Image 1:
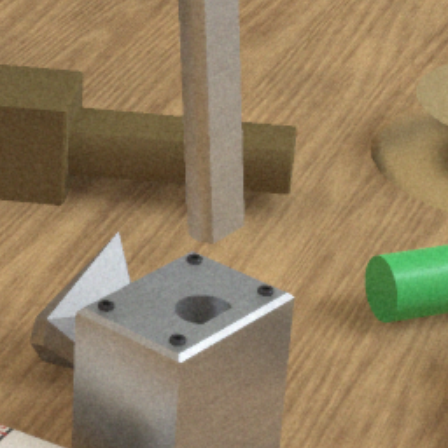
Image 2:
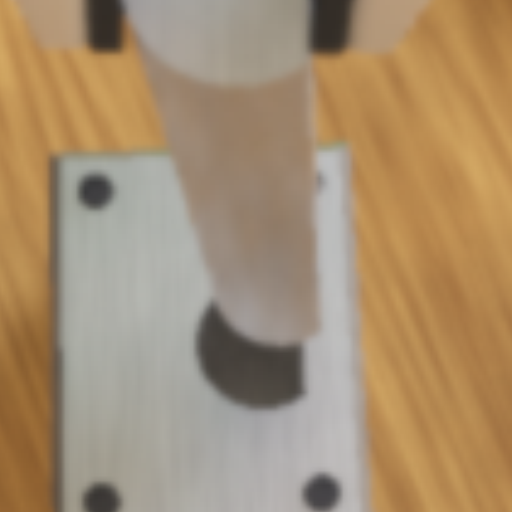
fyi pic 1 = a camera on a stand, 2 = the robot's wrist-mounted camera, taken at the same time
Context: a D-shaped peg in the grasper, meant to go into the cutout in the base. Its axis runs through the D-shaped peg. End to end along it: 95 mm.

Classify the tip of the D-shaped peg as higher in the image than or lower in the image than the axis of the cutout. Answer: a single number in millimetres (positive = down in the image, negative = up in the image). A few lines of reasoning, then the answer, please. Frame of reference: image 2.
Tip at (280, 275), cutout at (263, 342)
Gap along the axis ≈ 23.5 mm
Pushed straight in, it lands at (274, 332)
Its miss has a component of 10.4 px up in the image
Scale that way ≈ 8.65 px/mm
Offset = 10.4 / 8.65 = 1.2 mm
Answer: -1.2

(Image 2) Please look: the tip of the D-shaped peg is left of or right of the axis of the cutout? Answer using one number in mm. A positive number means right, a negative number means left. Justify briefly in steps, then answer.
Tip at (280, 275), cutout at (263, 342)
Gap along the axis ≈ 23.5 mm
Pushed straight in, it lands at (274, 332)
Its miss has a component of 12.0 px right
Scale that way ≈ 8.87 px/mm
Offset = 12.0 / 8.87 = 1.4 mm
Answer: +1.4

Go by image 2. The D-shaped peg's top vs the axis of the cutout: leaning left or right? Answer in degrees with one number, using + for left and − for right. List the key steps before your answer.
Tip at (280, 275)
50 mm back along its center line: (263, 154)
If it were straight, that would be at (297, 107)
The difference has a component of 33.5 px left
At about 12.38 px/mm, that's 33.5 / 12.38 = 2.7 mm
Its top leans asin(2.7 / 50) = 3° that way, so its tip points right
Answer: +3

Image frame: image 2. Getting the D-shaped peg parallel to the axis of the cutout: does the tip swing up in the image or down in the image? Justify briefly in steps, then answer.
Tip at (280, 275)
50 mm back along its center line: (263, 154)
If it were straight, that would be at (297, 107)
The difference has a component of 46.6 px down in the image
At about 11.66 px/mm, that's 46.6 / 11.66 = 4.0 mm
Its top leans asin(4.0 / 50) = 5° that way, so its tip points up in the image
Answer: Down

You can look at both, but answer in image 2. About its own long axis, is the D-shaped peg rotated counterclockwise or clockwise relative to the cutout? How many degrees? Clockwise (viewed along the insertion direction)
Clockwise, 2°
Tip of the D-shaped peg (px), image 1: (216, 229)
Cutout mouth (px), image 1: (203, 309)
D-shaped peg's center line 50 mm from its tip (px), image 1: (210, 46)
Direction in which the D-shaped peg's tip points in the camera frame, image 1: [0.09, 0.85, 0.51]
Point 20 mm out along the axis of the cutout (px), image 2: (266, 296)
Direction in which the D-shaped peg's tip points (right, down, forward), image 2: [0.04, 0.27, 0.96]
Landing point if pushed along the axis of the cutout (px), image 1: (210, 310)
